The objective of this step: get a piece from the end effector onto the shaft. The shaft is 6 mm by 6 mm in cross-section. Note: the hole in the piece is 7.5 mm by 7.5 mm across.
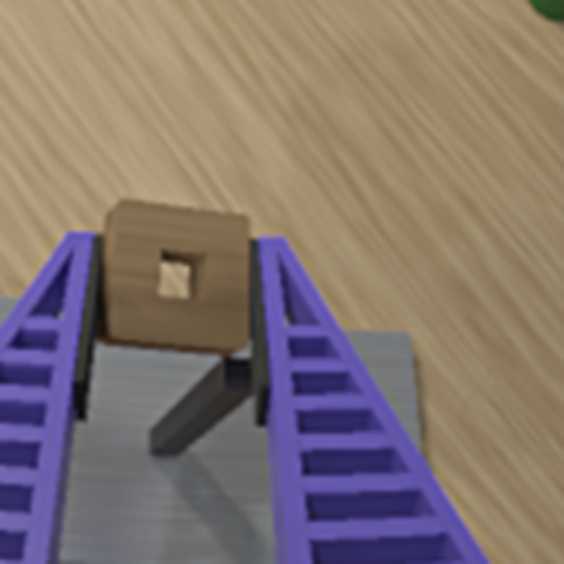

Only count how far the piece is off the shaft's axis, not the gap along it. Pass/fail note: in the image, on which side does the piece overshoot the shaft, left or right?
Left
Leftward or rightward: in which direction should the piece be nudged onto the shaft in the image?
Rightward
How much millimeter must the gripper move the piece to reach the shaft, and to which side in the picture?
14.2 mm to the right
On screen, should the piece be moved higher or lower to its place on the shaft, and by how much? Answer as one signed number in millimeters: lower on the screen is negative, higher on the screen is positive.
-12.9 mm
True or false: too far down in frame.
False
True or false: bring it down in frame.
True
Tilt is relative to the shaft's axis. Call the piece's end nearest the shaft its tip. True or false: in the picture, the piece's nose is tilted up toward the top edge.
True
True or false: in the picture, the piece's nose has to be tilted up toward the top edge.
False
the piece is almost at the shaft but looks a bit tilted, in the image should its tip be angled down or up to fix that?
its tip should be angled down.
